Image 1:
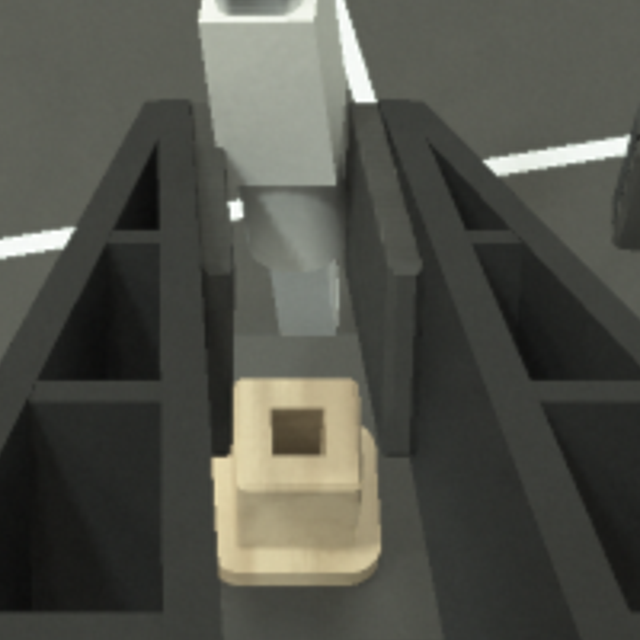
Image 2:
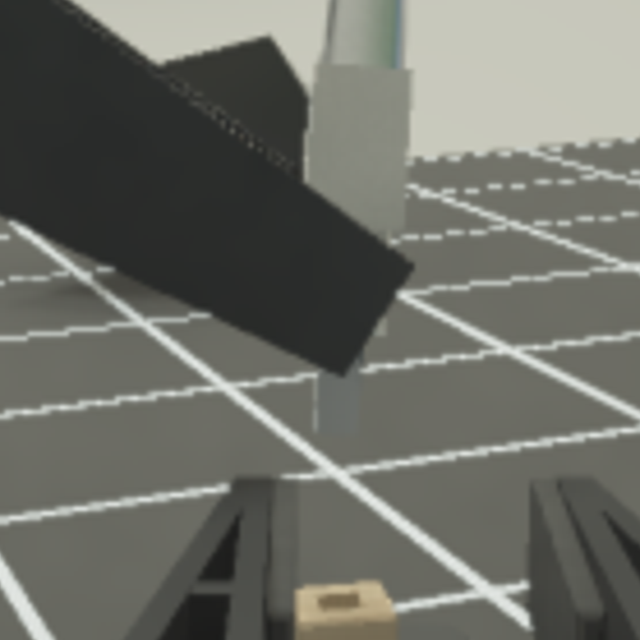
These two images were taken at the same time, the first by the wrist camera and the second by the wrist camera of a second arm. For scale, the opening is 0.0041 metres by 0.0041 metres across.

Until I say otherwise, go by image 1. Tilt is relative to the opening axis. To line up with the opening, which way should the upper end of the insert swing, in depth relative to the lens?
Toward the lens

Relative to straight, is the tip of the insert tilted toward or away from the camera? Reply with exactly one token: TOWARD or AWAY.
TOWARD

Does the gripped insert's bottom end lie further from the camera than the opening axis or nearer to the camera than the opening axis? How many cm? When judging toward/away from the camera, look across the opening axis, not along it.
0.00 cm

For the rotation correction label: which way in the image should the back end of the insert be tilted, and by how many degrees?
Right, 9°

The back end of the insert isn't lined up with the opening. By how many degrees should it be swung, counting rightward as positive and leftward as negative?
+9°
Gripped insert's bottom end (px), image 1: [310, 315]
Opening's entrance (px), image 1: [298, 431]
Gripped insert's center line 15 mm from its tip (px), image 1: [290, 169]
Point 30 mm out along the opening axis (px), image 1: [321, 206]
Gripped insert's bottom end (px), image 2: [334, 432]
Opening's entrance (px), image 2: [340, 601]
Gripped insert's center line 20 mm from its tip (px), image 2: [351, 210]
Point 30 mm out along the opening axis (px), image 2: [329, 287]
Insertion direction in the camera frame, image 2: [0.04, 0.95, 0.32]
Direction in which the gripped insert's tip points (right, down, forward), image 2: [-0.07, 0.98, 0.17]
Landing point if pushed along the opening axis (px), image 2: [340, 601]
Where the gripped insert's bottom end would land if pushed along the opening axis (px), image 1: [298, 431]

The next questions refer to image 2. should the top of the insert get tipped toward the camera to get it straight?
yes

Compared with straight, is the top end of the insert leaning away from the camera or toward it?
Away

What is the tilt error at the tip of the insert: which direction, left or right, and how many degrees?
Left, 6°

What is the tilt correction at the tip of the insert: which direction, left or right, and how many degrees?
Right, 6°
